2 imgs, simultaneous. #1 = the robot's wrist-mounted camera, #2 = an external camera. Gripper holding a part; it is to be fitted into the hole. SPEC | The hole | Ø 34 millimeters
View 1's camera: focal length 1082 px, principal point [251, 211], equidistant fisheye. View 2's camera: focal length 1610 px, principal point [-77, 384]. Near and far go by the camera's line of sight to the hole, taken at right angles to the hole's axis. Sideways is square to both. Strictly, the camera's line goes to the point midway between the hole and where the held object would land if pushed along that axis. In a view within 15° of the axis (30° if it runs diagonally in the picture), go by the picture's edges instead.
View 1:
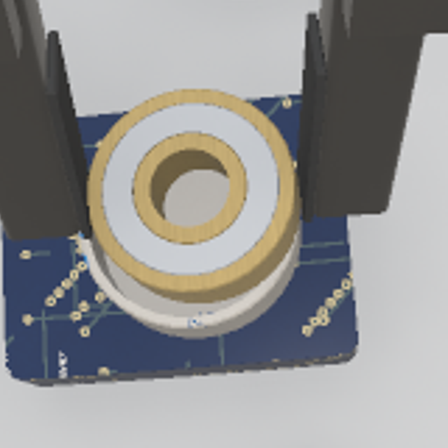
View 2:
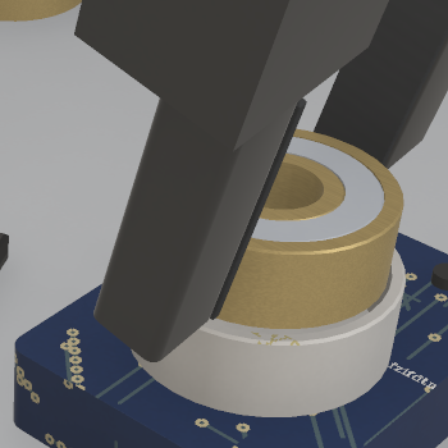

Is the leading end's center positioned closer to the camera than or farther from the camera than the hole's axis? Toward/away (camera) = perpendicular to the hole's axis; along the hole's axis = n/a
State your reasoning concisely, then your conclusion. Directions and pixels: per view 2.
View 2: leading end at [263, 258], hole at [266, 260]
View 1: leading end at [201, 205], hole at [186, 217]
Let g be the gap along the axis, d the offset away from view 2's camera, and s the offset to the right in view 2
s ≈ -0.5 mm
In view 2 it looks 0.3 mm out along the axis: 0.83 g + 0.56 d = 0.3
In view 1 it looks 3.1 mm across the axis (right is positive): -0.99 d - 0.1 s = 3.1
Solving: g = 2.4 mm, d = -3.1 mm
Answer: Closer
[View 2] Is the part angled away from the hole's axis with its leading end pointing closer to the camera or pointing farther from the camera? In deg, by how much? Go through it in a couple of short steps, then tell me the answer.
If it were straight, the part would be seen about 56° from end-on
It's seen about 58° from end-on
Its upper end leans 58 - 56 = 2° farther from the camera, so its leading end points closer to the camera
Answer: Closer, 2°
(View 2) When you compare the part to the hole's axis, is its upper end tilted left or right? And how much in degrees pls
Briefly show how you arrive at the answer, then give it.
Leading end at [263, 258]
10 mm back along its center line: [273, 195]
If it were straight, that would be at [272, 196]
The difference has a component of 1.3 px right
At about 7.67 px/mm, that's 1.3 / 7.67 = 0.2 mm
Its upper end leans asin(0.2 / 10) = 1° that way, so its leading end points left
Answer: Right, 1°
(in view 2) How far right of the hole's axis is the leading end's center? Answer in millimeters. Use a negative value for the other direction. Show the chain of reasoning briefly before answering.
Leading end at [263, 258], hole at [266, 260]
Gap along the axis ≈ 2.4 mm
Pushed straight in, it lands at [261, 272]
Its miss has a component of 3.3 px left
Scale that way ≈ 7.37 px/mm
Offset = 3.3 / 7.37 = 0.4 mm
Answer: -0.4
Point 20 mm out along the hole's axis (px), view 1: [168, 186]
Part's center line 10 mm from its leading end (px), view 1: [191, 190]
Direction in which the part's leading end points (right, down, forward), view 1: [0.12, 0.24, 0.96]
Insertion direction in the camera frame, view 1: [0.08, 0.24, 0.97]
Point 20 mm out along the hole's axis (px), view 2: [284, 135]
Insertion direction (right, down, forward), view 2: [0.02, 0.78, 0.63]
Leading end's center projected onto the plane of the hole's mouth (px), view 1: [203, 209]
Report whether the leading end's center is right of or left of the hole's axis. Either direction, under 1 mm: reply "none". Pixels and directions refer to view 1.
Right
